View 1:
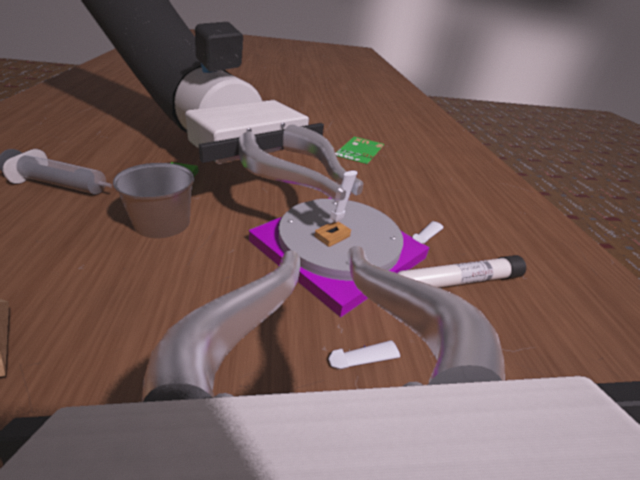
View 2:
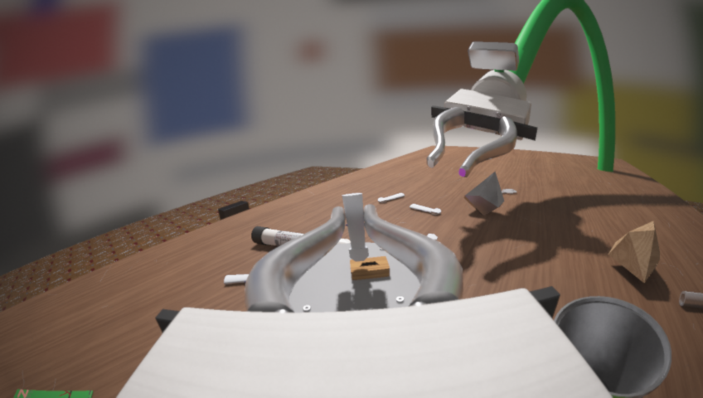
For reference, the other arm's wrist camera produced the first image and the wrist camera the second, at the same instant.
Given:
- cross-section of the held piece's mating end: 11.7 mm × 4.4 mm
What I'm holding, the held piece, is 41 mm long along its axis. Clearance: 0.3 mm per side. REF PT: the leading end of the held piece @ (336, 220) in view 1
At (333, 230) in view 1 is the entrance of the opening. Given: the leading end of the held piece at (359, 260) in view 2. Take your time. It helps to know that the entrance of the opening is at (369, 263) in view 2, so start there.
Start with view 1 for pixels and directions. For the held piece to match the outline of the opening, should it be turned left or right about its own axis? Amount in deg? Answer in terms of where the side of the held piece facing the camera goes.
4° right
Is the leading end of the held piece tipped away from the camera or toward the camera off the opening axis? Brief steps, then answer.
If it were straight, the held piece would be seen about 57° from end-on
It's seen about 55° from end-on
Its upper end leans 57 - 55 = 2° toward the camera, so its leading end points away from the camera
=> Away
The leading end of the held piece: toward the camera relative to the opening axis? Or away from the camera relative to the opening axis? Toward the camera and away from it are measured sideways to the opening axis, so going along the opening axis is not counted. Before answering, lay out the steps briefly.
View 1: leading end at (336, 220), opening at (333, 230)
View 2: leading end at (359, 260), opening at (369, 263)
Let g be the gap along the axis, d the offset away from view 1's camera, and s the offset to the right in view 1
s ≈ 1.4 mm
In view 1 it looks 7.2 mm out along the axis: 0.83 g + 0.56 d = 7.2
In view 2 it looks 2.2 mm out along the axis: 0.87 g - 0.35 d + 0.36 s = 2.2
Solving: g = 4.5 mm, d = 6.2 mm
=> Away
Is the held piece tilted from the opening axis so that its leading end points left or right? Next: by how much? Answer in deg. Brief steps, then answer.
Leading end at (336, 220)
30 mm back along its center line: (346, 187)
If it were straight, that would be at (342, 185)
The difference has a component of 4.6 px right
At about 1.42 px/mm, that's 4.6 / 1.42 = 3.2 mm
Its upper end leans asin(3.2 / 30) = 6° that way, so its leading end points left
=> 6° left
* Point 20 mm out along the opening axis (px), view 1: (336, 207)
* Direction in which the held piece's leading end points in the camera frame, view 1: [-0.20, 0.75, 0.63]
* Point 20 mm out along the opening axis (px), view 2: (367, 235)
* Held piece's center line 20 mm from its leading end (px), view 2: (356, 229)
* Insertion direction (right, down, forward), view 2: [0.08, 0.96, 0.28]
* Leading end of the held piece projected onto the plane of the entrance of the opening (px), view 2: (360, 267)
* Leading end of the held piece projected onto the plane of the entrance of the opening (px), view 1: (335, 225)
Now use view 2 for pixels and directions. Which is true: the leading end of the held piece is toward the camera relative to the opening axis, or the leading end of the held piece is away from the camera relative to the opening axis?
Toward
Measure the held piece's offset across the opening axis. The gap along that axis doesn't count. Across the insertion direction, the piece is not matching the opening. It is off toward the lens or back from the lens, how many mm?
Toward the lens, 3.2 mm.
